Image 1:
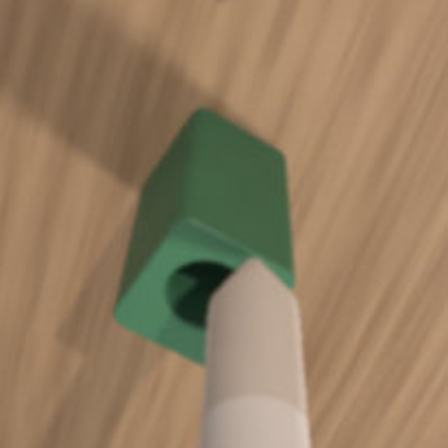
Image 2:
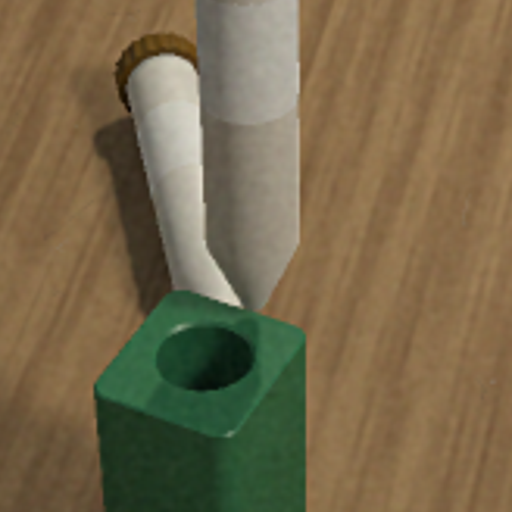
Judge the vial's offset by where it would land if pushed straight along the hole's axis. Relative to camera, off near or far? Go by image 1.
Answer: Near
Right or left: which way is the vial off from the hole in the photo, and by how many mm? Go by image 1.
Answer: Right, 11 mm
